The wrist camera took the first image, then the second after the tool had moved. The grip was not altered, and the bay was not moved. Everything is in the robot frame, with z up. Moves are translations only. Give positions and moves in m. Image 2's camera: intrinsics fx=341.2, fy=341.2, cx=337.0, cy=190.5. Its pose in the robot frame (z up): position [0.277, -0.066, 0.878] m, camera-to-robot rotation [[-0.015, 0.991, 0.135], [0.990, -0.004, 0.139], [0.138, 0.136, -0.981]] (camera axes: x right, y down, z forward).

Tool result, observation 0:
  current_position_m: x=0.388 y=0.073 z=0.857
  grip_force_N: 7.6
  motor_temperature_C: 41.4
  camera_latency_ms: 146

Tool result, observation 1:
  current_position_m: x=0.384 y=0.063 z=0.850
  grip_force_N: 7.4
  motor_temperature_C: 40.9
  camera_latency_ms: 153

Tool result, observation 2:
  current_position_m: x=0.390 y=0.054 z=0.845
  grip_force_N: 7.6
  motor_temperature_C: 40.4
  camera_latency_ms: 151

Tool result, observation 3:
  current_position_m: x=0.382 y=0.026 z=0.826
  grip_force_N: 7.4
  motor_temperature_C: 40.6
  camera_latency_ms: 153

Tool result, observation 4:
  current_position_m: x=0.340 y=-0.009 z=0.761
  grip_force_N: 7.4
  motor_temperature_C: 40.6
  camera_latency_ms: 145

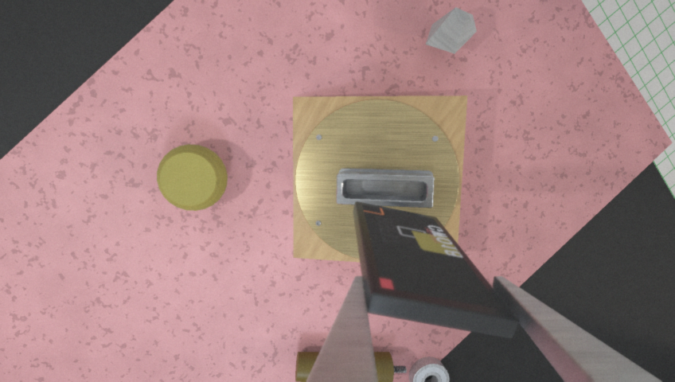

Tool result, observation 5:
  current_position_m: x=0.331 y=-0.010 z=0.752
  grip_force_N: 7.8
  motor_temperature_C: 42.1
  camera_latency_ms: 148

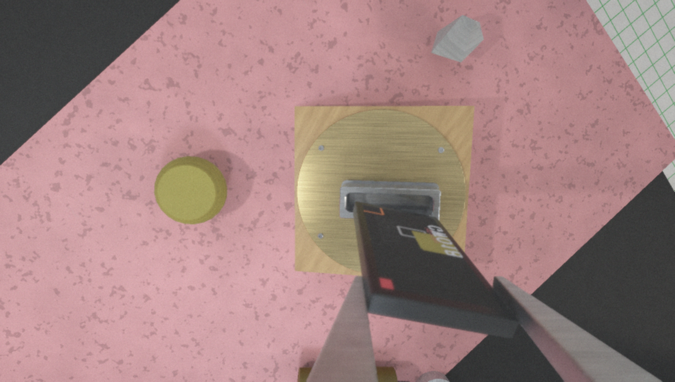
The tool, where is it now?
x=0.331 y=-0.010 z=0.752
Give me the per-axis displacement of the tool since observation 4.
x=-0.009 y=-0.001 z=-0.009
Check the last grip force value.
7.8 N
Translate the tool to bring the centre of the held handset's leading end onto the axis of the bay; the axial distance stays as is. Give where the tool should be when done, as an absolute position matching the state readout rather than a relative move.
x=0.327 y=-0.014 z=0.751
